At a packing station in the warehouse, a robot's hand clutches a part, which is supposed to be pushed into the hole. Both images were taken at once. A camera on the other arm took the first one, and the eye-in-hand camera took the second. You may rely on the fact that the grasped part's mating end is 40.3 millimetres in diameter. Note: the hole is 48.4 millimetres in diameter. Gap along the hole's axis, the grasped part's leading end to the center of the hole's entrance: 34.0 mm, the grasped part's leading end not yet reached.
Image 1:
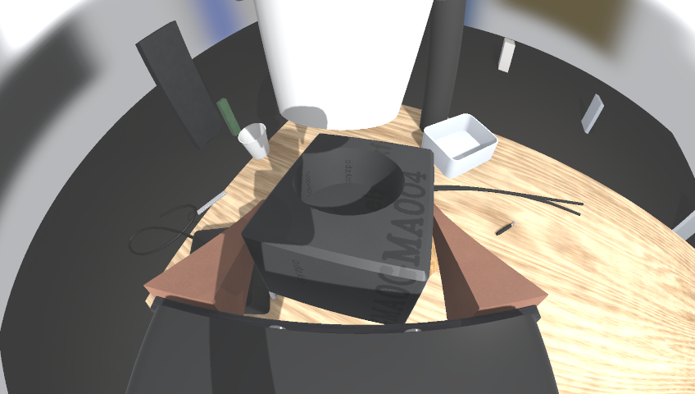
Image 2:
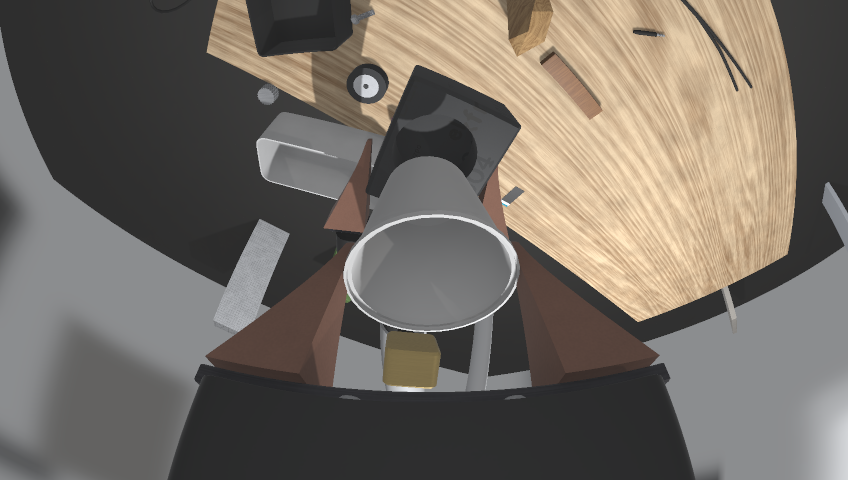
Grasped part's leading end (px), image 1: (338,104)
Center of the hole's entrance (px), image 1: (348,175)
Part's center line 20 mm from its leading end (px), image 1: (340,46)
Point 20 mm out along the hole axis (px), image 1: (348,133)
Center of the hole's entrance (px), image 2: (434,154)
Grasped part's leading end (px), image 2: (426,193)
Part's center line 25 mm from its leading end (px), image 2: (428,226)
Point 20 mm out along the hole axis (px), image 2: (435,171)
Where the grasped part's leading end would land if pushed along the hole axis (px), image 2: (427,162)
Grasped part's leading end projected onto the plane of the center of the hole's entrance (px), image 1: (340,183)

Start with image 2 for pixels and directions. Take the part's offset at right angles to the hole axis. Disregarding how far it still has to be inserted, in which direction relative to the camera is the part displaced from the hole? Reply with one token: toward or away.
away

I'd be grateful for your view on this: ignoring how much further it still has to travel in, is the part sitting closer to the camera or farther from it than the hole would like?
farther

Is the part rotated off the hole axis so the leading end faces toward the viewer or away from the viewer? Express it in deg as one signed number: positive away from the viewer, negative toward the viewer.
-1

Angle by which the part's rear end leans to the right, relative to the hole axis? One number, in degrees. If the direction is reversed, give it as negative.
2

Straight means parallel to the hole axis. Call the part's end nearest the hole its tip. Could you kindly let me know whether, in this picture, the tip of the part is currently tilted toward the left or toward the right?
The tip is tilted toward the left.

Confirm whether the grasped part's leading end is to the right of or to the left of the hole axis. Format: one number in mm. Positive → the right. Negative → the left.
-4.2

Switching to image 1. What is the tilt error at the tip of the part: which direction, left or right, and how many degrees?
Left, 2°
